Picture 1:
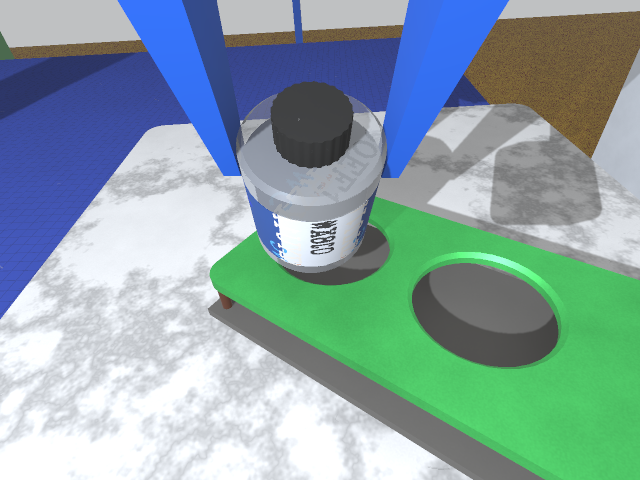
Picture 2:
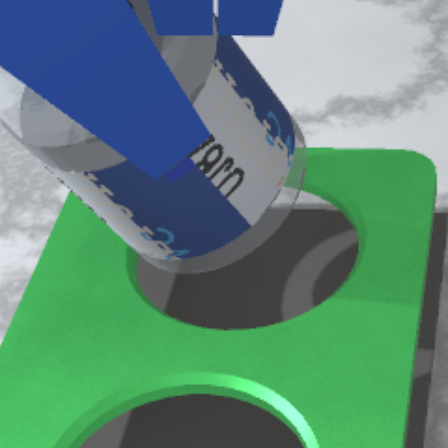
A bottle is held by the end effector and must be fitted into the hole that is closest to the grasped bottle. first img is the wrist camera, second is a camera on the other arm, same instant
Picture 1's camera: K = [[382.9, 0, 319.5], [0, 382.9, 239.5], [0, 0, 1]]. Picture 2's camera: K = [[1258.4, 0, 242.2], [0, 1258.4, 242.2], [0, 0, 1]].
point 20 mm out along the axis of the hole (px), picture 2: [234, 181]
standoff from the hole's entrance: 12 mm
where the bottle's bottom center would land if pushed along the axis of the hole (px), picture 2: [224, 222]
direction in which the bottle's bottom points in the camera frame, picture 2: [0.45, 0.48, 0.75]
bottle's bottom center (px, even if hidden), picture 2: [217, 187]
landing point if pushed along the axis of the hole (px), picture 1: [312, 243]
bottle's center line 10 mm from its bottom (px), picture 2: [198, 166]
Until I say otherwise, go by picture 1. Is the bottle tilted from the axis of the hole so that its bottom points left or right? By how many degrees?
3 degrees left
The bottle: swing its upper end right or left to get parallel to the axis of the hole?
left
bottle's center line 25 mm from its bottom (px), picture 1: [311, 195]
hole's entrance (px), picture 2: [245, 242]
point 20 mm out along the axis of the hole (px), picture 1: [330, 207]
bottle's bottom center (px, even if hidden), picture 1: [311, 224]
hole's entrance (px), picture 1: [332, 240]
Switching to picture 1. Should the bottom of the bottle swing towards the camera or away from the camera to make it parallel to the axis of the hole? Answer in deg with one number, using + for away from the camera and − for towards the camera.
-24
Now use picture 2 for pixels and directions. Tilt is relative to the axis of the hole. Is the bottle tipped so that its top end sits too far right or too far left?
left
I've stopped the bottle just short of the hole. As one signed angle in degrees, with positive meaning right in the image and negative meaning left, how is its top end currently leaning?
-21°
